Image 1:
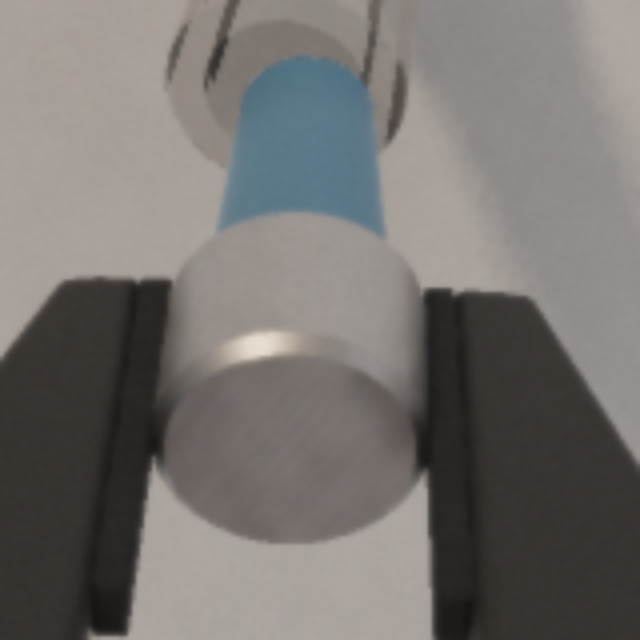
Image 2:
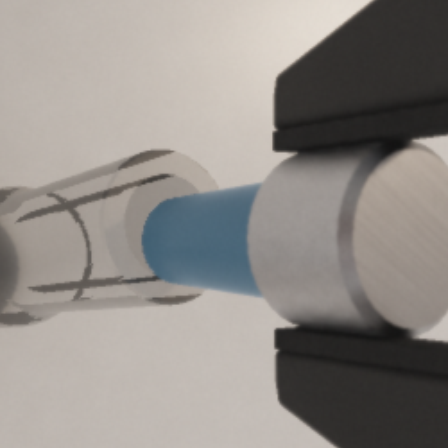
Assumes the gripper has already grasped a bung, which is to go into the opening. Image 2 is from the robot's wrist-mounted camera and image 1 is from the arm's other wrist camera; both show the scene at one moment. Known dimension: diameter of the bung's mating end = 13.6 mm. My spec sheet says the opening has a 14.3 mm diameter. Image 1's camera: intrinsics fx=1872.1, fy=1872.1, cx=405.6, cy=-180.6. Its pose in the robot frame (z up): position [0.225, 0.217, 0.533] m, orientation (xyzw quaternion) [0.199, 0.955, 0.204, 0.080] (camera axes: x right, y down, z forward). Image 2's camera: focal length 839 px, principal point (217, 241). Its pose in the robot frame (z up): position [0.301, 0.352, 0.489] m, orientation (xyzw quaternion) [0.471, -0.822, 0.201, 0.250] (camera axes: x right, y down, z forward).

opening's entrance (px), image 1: (285, 90)
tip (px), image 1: (306, 112)
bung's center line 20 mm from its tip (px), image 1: (299, 261)
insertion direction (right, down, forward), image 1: [0.07, -0.42, 0.90]
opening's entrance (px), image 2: (170, 226)
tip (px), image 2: (178, 240)
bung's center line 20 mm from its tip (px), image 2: (277, 240)
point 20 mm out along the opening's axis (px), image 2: (265, 207)
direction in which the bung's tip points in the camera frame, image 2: [-0.60, 0.00, 0.80]
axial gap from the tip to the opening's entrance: 2.4 mm
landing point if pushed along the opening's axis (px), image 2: (168, 242)
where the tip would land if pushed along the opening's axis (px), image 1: (310, 97)
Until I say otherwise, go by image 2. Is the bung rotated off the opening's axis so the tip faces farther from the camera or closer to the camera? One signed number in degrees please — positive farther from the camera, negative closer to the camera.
+1
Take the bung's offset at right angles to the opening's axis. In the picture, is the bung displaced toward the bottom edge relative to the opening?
Yes
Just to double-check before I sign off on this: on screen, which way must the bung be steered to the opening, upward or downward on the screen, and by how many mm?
Upward, 2.1 mm
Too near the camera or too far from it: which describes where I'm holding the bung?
Too near the camera.
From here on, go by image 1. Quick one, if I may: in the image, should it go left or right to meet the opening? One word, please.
left
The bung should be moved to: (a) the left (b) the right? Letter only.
a
